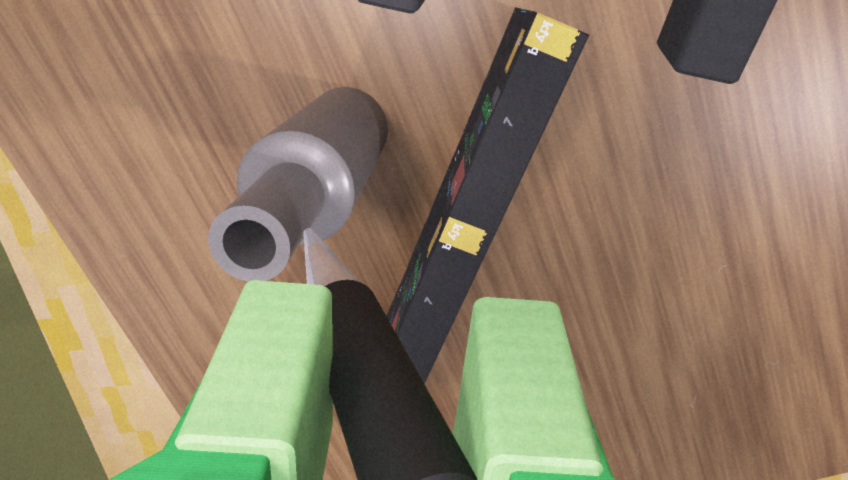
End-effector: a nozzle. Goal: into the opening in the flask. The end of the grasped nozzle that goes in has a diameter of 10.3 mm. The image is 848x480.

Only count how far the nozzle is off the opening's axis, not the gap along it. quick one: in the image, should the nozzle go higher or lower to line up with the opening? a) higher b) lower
b
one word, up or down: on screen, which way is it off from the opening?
up
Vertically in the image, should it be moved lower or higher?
Lower
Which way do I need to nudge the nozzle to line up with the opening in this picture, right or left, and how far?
Left, 13.4 mm
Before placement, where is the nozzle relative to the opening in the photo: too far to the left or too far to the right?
It's too far to the right.
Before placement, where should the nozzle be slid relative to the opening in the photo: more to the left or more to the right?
It should be slid more to the left.
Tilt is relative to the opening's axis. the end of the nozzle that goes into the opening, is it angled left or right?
left
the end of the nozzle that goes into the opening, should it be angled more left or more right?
right
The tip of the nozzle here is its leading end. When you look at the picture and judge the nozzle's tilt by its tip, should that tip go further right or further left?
The tip should go further right.
